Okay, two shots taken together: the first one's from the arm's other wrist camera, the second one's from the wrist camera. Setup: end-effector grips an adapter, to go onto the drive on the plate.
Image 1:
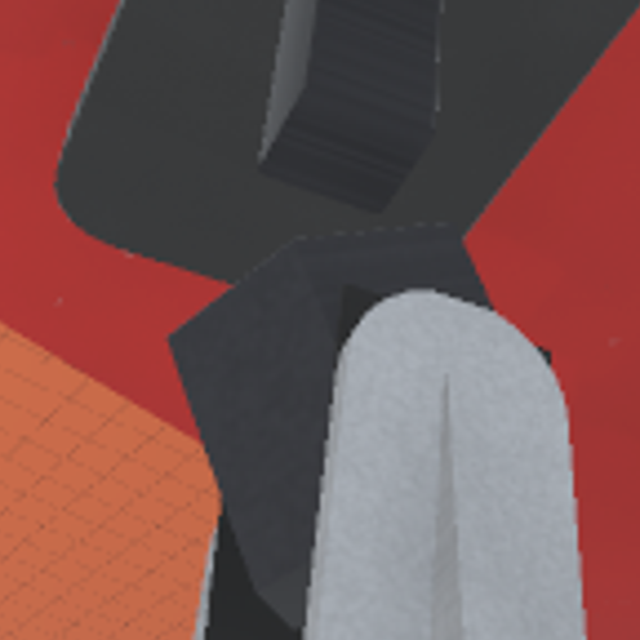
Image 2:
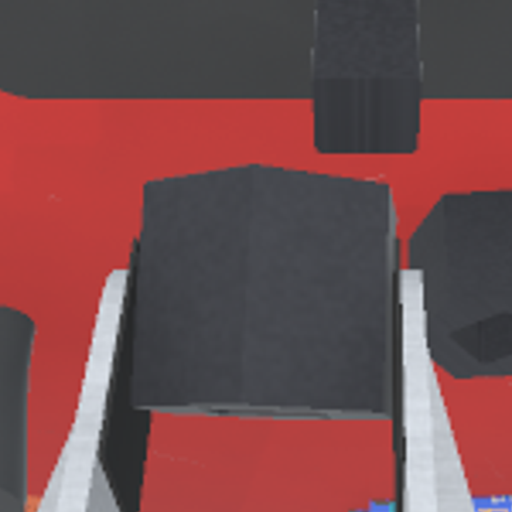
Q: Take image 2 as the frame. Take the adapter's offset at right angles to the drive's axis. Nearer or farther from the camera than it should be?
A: farther
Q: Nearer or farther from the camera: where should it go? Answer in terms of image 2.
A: nearer
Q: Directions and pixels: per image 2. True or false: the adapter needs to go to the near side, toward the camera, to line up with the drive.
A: True
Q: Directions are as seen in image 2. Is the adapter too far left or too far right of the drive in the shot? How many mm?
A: Left, 10.2 mm
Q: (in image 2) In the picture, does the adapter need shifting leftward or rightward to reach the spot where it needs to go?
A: It needs shifting rightward.
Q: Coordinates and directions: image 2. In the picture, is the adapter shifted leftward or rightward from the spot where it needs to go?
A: It's shifted leftward.
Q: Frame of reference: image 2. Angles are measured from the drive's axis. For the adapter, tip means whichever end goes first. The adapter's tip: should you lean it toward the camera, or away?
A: away
